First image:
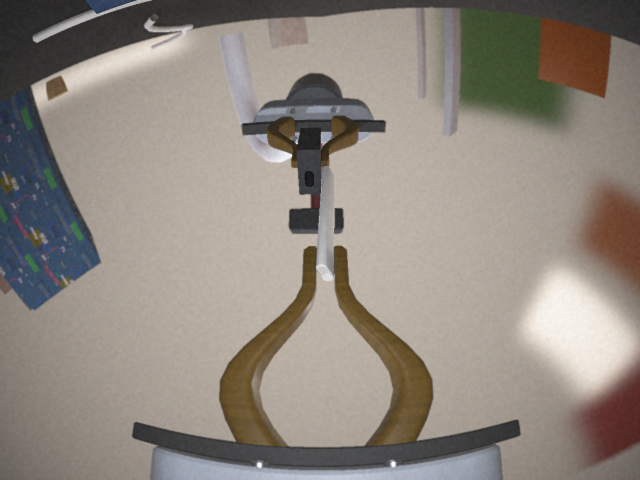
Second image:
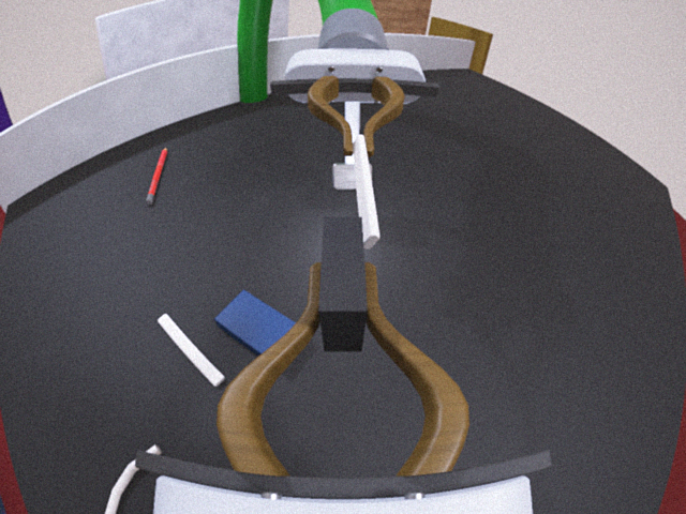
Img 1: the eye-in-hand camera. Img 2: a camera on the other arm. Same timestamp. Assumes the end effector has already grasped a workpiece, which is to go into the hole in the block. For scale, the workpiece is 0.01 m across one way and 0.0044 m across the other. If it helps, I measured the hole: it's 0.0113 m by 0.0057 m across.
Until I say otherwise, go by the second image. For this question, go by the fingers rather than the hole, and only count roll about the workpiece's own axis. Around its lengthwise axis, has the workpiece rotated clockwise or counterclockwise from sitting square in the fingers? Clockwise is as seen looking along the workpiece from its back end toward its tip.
Counterclockwise
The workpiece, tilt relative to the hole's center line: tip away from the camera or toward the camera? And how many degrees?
Away, 1.0°
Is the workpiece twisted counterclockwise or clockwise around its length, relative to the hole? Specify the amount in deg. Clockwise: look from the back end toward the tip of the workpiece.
Counterclockwise, 26.5°
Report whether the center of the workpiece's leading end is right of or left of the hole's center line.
Right
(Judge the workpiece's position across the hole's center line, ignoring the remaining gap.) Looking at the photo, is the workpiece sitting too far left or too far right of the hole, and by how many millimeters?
Too far right, 11 mm
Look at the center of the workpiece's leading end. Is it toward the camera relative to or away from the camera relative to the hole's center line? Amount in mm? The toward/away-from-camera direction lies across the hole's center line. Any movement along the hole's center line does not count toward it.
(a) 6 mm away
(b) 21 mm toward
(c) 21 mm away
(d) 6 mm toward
a
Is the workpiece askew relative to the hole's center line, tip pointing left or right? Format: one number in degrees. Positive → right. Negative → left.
1.8
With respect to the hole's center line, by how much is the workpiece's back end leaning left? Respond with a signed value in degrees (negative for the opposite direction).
1.8
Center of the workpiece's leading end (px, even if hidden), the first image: (328, 172)
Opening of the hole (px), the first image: (309, 179)
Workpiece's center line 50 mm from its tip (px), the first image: (326, 225)
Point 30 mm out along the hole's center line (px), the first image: (307, 207)
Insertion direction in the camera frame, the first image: [0.01, -0.65, 0.76]
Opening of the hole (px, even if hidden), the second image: (342, 237)
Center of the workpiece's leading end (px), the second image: (370, 242)
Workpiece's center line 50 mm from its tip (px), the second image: (361, 169)
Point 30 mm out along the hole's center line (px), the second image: (342, 188)
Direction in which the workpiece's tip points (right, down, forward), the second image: [0.03, 0.78, -0.62]
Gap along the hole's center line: 2 mm
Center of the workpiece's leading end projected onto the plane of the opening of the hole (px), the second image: (371, 246)
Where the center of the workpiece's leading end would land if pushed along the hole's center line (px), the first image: (328, 171)
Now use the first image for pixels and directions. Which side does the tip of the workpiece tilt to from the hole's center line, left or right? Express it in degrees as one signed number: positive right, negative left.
1.8
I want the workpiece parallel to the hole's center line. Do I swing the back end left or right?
Right
